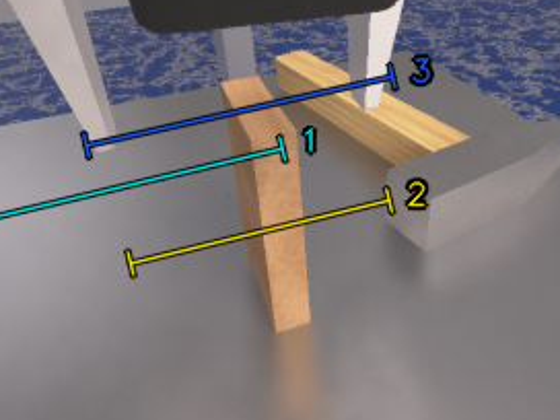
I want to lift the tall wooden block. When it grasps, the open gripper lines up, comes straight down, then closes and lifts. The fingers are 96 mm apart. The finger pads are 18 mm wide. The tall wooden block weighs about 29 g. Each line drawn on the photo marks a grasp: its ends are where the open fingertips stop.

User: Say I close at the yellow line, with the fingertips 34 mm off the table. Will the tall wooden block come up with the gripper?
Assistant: Yes.
